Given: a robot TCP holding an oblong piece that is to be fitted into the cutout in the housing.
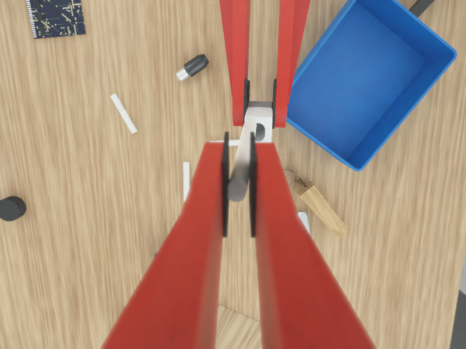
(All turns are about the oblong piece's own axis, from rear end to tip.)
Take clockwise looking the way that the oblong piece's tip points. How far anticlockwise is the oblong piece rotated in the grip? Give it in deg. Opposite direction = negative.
-16
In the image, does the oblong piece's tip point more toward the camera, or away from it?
away
